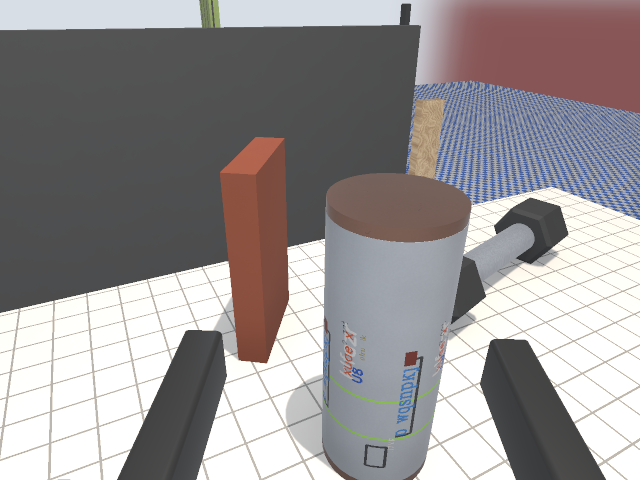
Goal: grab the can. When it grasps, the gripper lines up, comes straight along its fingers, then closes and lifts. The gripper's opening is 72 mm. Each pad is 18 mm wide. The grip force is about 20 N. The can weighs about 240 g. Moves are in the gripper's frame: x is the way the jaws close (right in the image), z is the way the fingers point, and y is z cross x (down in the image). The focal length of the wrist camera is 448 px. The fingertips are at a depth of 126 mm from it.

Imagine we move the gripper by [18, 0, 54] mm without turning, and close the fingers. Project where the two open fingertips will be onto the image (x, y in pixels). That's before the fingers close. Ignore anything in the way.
[303, 256] and [490, 261]

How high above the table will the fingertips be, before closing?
110 mm

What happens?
It's held firmly, and lifts cleanly.
